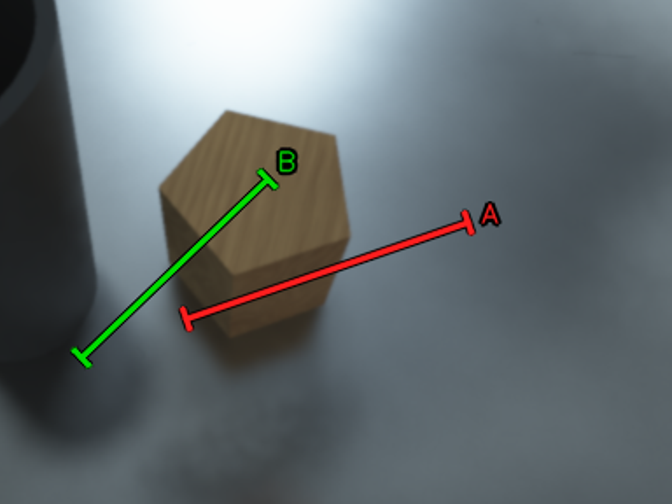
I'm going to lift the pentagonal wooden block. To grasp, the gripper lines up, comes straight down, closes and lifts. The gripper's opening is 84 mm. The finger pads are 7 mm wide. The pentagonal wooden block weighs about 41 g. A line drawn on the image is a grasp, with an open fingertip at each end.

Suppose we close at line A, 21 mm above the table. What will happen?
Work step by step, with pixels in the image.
Open fingertips: [186, 319] and [468, 222]
Way in: clear.
The fingers overlap it by 22 mm from their tips.
They only catch its edge, so the first finger pushes it aside.
Answer: A finger catches its edge, and pushes it aside.
